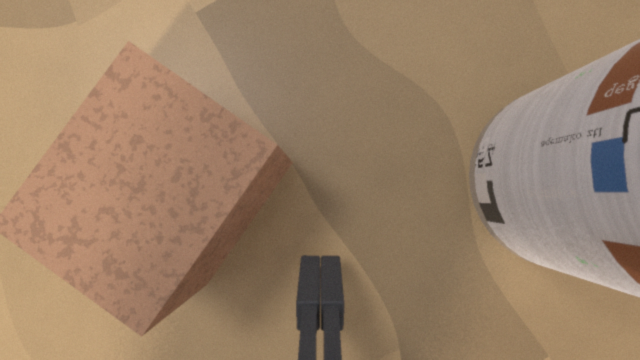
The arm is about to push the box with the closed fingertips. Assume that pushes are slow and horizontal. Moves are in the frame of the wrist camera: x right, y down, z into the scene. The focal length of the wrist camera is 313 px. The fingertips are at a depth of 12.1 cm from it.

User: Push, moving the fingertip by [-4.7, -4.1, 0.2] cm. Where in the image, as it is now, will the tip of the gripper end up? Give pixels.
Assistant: [200, 163]

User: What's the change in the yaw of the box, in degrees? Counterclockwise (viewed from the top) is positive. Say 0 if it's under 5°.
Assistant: 24

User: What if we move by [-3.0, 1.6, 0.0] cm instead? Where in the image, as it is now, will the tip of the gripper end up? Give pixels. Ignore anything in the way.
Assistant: [244, 307]

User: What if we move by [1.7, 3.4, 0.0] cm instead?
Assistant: [363, 355]
